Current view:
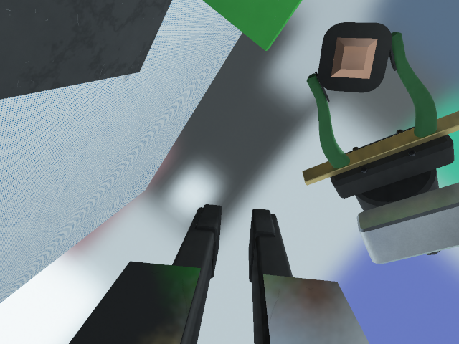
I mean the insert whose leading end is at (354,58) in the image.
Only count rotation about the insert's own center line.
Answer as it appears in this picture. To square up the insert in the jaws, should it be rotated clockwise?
no
